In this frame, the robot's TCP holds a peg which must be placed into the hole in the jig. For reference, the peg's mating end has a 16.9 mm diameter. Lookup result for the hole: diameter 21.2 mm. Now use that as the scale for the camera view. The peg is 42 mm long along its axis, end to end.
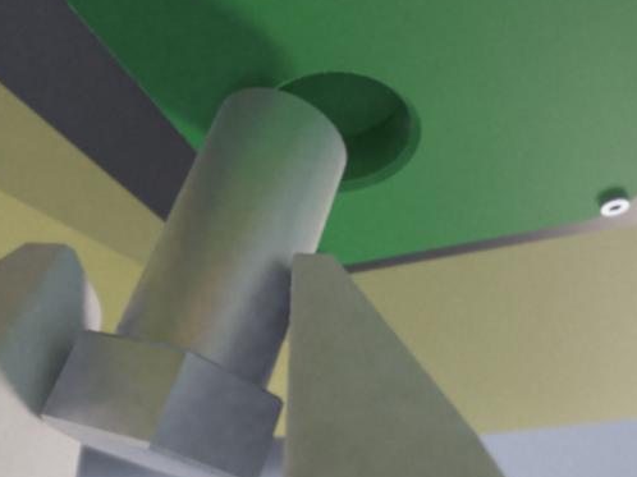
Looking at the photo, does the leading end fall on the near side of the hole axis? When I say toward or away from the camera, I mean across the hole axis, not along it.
yes
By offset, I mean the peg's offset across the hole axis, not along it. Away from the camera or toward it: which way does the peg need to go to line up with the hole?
away
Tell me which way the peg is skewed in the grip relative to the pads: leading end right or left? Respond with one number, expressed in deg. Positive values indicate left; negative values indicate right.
-16
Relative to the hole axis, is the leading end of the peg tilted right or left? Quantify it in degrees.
18 degrees right
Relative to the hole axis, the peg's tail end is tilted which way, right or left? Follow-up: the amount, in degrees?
18 degrees left
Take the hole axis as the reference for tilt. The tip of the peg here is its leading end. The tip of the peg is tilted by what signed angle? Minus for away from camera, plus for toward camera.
-2°
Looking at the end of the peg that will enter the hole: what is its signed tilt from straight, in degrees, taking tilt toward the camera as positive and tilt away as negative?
-2°
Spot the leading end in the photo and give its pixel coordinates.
(281, 143)
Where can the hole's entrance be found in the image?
(333, 141)
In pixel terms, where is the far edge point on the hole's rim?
(331, 188)
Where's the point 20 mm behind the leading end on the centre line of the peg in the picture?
(227, 276)
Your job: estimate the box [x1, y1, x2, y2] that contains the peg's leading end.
[218, 88, 345, 188]
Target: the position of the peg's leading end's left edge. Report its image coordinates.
(219, 127)
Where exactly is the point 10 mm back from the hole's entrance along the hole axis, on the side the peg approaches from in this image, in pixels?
(335, 205)
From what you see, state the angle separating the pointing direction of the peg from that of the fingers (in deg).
21
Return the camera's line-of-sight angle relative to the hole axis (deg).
50
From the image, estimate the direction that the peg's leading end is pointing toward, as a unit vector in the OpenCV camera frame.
[0.27, -0.89, 0.36]
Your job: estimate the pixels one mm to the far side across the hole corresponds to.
5.1
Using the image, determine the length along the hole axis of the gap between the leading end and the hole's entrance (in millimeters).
2.7
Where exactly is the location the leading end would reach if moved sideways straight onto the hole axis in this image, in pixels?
(333, 158)
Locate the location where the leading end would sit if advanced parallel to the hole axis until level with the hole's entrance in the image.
(281, 125)
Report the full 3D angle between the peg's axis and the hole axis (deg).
18
